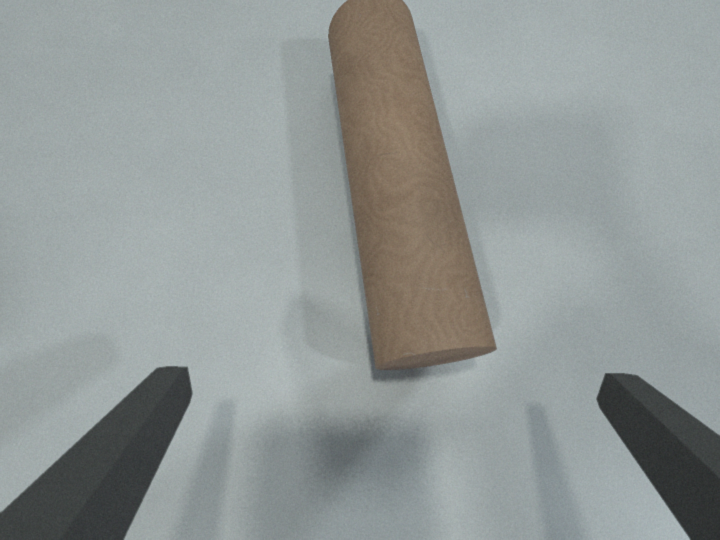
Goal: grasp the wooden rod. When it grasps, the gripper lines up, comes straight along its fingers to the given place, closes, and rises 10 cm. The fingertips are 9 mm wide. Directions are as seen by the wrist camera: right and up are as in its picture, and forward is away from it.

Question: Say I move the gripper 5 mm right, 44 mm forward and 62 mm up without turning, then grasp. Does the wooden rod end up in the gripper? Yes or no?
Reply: Yes

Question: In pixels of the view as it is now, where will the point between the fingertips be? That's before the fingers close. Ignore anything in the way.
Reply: (398, 157)

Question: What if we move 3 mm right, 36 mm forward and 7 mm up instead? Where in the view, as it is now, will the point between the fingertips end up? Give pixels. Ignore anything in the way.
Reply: (395, 325)
